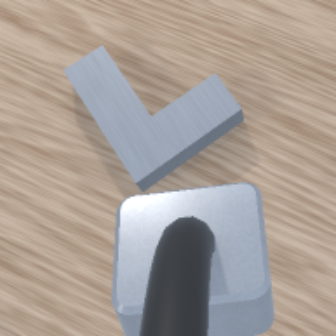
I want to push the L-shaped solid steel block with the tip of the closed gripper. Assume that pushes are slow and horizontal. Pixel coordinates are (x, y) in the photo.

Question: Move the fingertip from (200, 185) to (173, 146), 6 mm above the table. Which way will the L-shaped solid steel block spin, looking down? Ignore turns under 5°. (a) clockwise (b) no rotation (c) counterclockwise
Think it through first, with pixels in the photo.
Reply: In the photo, it goes mostly up.
The center of mass is at (148, 117).
The push's line passes through the center of mass.
Pushing up, through the center of mass, slides it with almost no turn.
Answer: b
